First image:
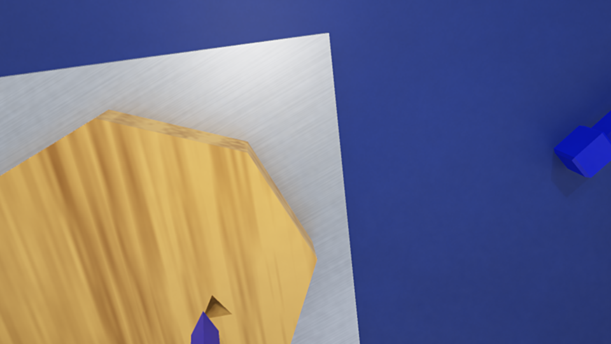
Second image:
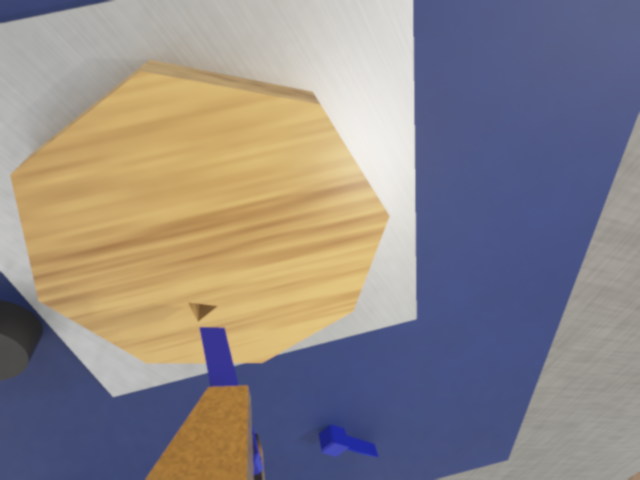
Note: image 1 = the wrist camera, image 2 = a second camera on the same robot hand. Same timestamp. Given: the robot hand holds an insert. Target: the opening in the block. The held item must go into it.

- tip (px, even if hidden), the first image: [204, 324]
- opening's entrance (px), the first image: [215, 309]
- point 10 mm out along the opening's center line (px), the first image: [213, 330]
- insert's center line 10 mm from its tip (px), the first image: [204, 342]
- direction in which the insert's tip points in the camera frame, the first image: [-0.23, -0.15, 0.96]
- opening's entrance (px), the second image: [201, 310]
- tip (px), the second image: [209, 330]
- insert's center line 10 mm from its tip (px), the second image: [215, 357]
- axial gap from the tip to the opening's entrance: 11.8 mm
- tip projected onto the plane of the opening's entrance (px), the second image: [211, 303]
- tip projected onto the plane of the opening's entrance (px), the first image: [207, 300]
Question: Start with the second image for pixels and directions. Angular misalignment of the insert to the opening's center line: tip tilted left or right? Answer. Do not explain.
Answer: left
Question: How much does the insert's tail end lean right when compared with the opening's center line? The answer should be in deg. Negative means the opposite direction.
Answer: 11.8
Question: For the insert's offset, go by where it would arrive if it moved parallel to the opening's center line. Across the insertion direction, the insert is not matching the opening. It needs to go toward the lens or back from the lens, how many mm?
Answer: Back from the lens, 3.0 mm.
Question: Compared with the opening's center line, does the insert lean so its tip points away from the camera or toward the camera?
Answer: toward
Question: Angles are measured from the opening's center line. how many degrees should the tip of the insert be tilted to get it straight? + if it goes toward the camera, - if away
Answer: -4.1°
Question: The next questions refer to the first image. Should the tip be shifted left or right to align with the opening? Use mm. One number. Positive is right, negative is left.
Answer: 2.8
